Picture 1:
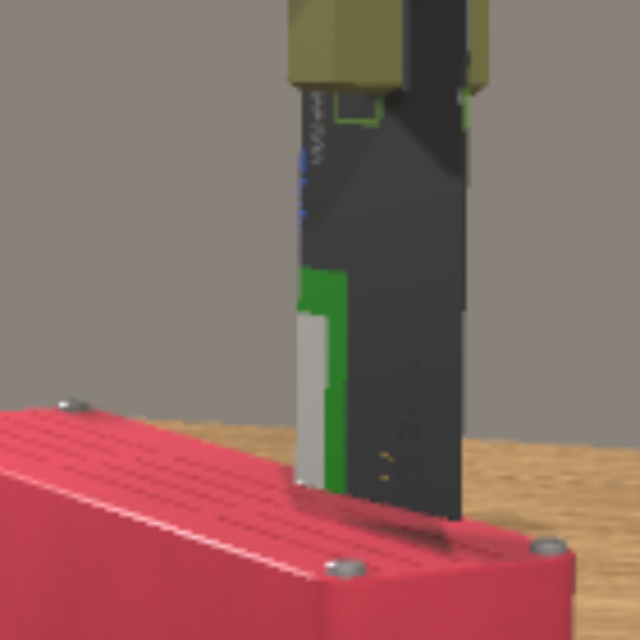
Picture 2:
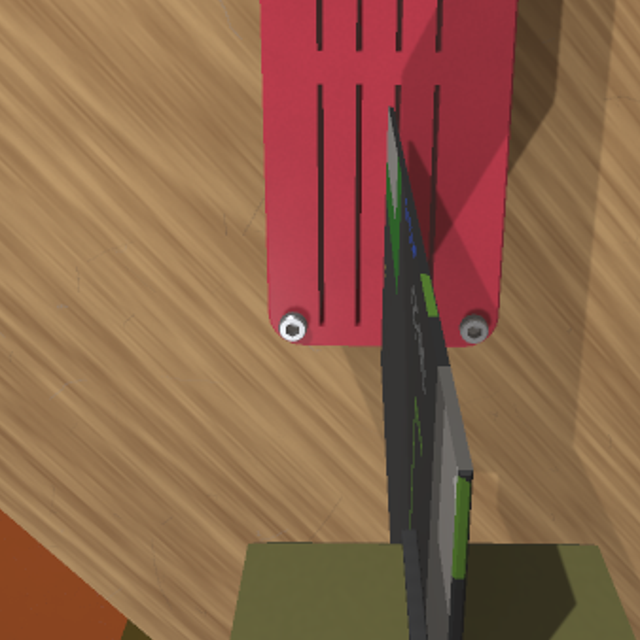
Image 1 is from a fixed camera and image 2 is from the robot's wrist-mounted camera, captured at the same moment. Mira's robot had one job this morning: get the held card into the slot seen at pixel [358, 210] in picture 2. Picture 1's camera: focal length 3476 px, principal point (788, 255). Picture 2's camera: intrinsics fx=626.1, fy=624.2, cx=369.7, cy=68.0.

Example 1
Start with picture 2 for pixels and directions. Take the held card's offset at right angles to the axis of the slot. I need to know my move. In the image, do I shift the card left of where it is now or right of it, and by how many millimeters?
Left of it, 5.8 mm
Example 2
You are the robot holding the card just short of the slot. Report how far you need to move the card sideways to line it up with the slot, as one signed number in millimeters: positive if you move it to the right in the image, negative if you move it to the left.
-5.8 mm
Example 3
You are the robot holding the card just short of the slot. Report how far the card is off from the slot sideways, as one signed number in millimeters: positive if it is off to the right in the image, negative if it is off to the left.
+5.8 mm
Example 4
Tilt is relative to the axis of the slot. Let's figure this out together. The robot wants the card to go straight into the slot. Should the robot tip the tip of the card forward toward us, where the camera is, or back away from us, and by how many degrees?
Forward toward us, 2.0 degrees.
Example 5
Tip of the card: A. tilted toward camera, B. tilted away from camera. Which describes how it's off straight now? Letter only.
B
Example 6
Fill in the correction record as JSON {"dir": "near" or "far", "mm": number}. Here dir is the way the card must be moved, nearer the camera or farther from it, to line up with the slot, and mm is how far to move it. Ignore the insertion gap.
{"dir": "near", "mm": 2.8}
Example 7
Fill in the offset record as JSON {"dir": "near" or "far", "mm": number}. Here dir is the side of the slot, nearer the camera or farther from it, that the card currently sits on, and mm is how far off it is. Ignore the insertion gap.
{"dir": "far", "mm": 2.8}
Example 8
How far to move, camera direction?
2.8 mm toward the camera.
